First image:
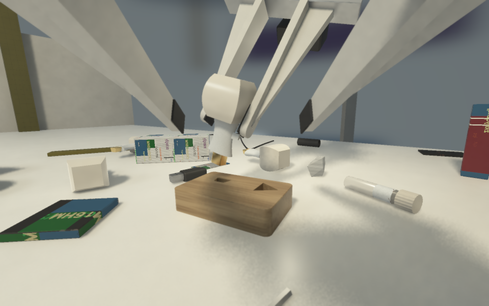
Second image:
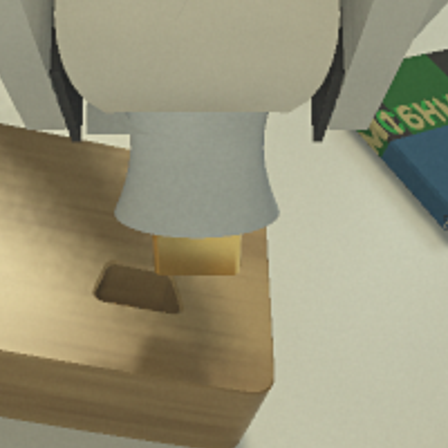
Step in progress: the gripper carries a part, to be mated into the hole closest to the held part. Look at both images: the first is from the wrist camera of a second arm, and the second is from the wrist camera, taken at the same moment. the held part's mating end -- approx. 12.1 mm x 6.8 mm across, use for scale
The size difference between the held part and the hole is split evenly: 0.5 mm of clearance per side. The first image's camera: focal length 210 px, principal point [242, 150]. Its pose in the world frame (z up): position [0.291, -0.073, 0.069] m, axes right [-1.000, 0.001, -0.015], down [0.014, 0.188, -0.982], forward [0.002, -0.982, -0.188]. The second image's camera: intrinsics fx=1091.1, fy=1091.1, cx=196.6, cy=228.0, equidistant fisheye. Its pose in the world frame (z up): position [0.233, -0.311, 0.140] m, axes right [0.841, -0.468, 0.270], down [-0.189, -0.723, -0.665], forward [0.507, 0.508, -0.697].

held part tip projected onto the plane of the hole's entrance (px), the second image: [175, 310]
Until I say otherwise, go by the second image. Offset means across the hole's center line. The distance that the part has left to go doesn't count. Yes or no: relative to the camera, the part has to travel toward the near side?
No
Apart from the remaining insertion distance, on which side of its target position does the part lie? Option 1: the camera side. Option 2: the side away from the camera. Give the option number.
1
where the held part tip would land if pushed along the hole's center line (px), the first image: [218, 177]
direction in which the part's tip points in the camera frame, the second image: [0.00, 0.69, 0.72]
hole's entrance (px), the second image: [139, 285]
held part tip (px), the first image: [217, 163]
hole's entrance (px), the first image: [221, 179]
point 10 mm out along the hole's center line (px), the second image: [155, 242]
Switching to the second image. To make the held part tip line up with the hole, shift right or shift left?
left
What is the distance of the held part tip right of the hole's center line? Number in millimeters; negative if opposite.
6.5
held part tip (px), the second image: [197, 258]
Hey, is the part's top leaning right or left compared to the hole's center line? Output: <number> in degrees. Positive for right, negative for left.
-15
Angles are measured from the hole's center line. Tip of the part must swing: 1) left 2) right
1
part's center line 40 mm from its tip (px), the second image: [197, 29]
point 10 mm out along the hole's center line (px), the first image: [221, 167]
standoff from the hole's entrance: 12.1 mm
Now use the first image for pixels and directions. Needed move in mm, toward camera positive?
6.2 mm
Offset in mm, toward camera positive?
-6.2 mm
